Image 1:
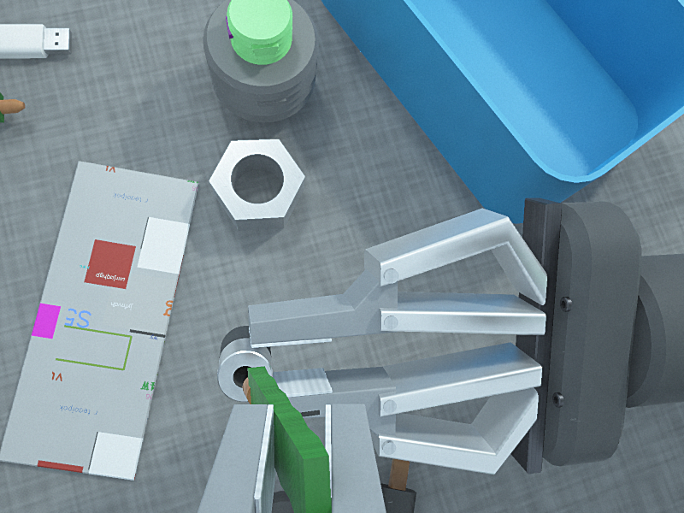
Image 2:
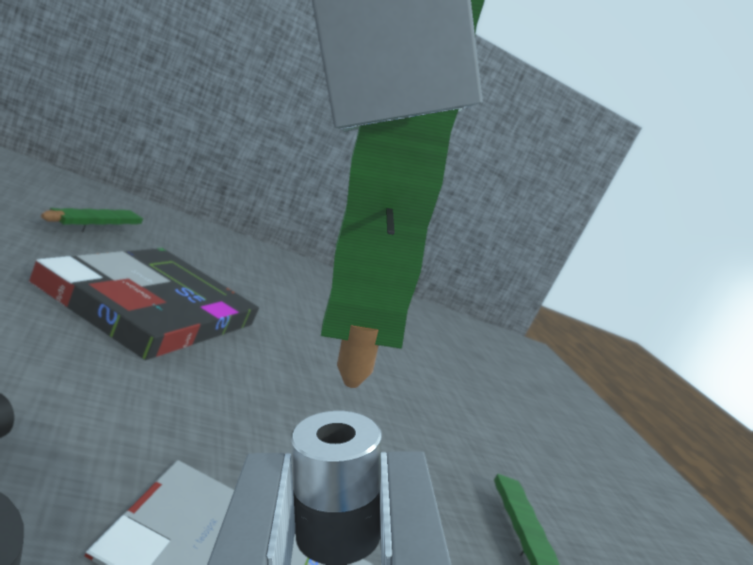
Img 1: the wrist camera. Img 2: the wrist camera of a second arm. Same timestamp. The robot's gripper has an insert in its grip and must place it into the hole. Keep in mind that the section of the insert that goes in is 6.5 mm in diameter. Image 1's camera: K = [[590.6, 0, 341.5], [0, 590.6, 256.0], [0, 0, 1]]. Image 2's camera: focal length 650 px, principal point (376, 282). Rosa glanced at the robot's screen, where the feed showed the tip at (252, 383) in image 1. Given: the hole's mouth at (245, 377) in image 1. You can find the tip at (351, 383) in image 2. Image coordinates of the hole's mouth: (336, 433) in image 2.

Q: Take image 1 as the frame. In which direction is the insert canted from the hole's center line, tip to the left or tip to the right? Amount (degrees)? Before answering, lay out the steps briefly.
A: Tip at (252, 383)
50 mm back along its center line: (286, 441)
If it were straight, that would be at (253, 488)
The difference has a component of 32.8 px to the right
At about 4.94 px/mm, that's 32.8 / 4.94 = 6.6 mm
Its back end leans asin(6.6 / 50) = 8° that way, so its tip points to the left
Answer: left, 8 degrees
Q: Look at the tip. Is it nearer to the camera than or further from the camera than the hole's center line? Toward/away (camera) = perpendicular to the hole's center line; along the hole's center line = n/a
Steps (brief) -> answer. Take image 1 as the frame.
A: Image 1: tip at (252, 383), hole at (245, 377)
Image 2: tip at (351, 383), hole at (336, 433)
Let g be the gap along the axis, d the offset away from image 1's camera, and s the offset to the right in image 1
s ≈ 2.1 mm
In image 1 it looks 1.8 mm out along the axis: 0.41 g + 0.91 d - 0.01 s = 1.8
In image 2 it looks 8.5 mm out along the axis: 0.85 g + 0.05 d - 0.53 s = 8.5
Solving: g = 11.5 mm, d = -3.2 mm
Answer: nearer
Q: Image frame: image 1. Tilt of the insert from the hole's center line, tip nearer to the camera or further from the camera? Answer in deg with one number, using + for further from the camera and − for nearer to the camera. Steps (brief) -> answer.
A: Tip at (252, 383)
50 mm back along its center line: (286, 441)
If it were straight, that would be at (253, 488)
The difference has a component of 41.7 px nearer to the camera
At about 4.4 px/mm, that's 41.7 / 4.4 = 9.5 mm
Its back end leans asin(9.5 / 50) = 11° that way, so its tip points further from the camera
Answer: 11
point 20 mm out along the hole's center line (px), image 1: (244, 407)
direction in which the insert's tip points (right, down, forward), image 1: [-0.28, -0.03, 0.96]
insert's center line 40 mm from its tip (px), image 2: (396, 167)
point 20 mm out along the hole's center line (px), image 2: (333, 334)
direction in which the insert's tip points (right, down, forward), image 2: [-0.19, 0.87, 0.45]
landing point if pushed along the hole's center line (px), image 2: (352, 439)
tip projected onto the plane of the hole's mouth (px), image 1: (252, 367)
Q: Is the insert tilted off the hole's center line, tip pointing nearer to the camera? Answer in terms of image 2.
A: no
